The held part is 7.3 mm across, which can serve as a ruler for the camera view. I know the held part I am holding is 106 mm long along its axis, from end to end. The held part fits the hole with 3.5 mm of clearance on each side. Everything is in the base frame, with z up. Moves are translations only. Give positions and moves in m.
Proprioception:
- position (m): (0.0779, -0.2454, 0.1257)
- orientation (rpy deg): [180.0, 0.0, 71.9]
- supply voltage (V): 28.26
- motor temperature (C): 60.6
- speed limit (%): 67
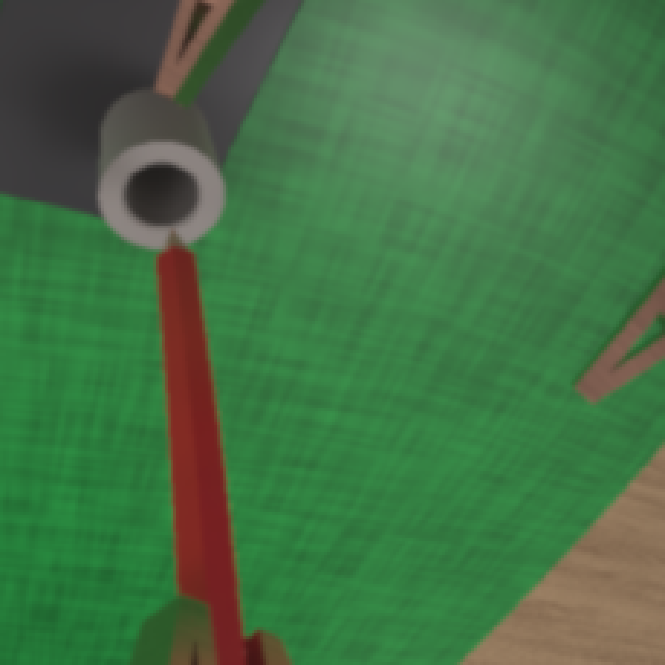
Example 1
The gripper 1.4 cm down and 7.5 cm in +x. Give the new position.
(0.1529, -0.2454, 0.1117)
